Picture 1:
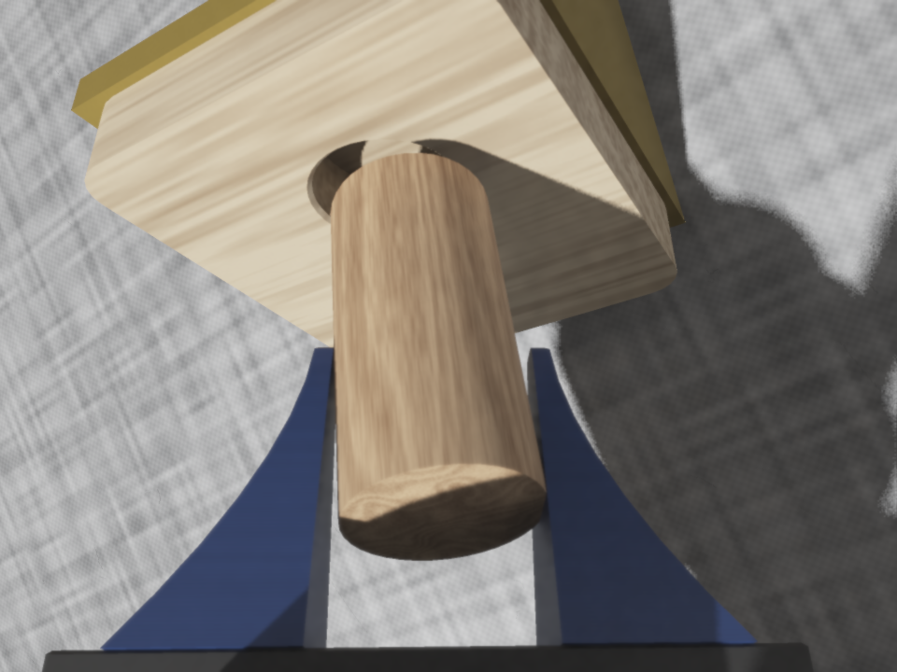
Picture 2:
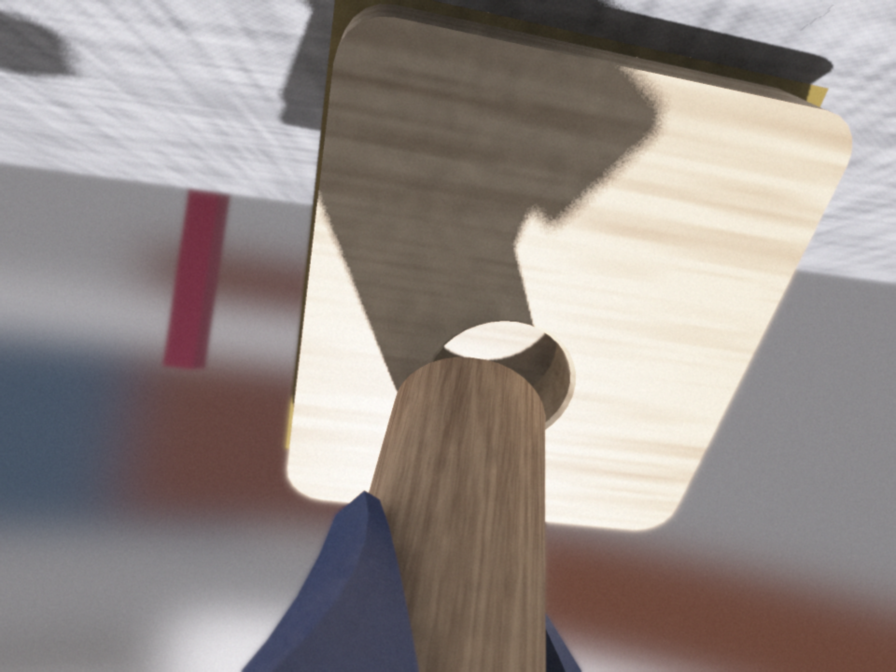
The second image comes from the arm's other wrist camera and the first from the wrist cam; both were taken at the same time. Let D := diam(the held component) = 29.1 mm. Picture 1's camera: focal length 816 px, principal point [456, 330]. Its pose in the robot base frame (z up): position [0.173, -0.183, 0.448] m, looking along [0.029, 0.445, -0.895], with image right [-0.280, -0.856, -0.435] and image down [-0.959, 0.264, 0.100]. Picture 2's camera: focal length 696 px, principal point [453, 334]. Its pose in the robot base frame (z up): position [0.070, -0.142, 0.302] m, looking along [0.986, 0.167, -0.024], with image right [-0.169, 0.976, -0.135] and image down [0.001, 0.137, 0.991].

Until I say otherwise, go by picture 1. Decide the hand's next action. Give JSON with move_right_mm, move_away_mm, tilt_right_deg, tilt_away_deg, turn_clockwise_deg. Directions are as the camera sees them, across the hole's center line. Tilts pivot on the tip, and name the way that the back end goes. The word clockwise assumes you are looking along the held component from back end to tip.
{"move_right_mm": -4.4, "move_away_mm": 5.7, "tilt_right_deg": -5, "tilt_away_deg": 10, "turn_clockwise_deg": 0}
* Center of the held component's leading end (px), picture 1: [410, 215]
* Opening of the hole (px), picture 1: [387, 194]
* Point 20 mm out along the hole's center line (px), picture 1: [384, 280]
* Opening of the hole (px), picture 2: [499, 386]
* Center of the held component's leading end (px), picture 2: [468, 419]
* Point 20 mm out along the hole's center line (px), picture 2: [514, 451]
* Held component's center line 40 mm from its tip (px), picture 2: [443, 602]
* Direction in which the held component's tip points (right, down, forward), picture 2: [0.11, -0.55, 0.83]
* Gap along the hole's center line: 0.93 cm
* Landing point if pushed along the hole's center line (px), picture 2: [464, 390]
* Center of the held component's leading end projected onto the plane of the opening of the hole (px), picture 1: [411, 176]
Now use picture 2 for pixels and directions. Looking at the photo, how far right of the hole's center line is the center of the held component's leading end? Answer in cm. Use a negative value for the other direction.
-0.72
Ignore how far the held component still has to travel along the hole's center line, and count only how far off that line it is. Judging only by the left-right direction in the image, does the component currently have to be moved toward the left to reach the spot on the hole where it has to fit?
No
